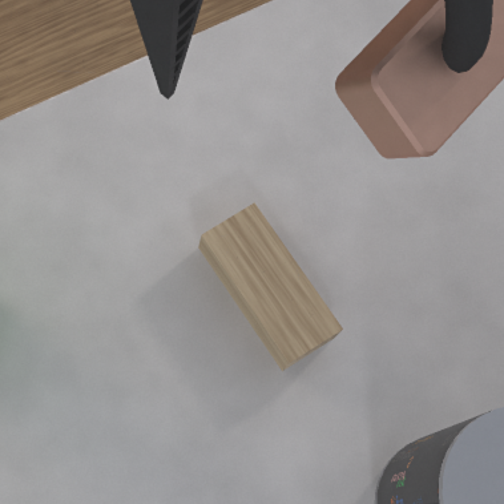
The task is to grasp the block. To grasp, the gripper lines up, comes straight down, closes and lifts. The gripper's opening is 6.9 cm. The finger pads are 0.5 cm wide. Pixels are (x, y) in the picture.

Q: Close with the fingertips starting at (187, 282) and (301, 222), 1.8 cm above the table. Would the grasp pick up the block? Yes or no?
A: Yes
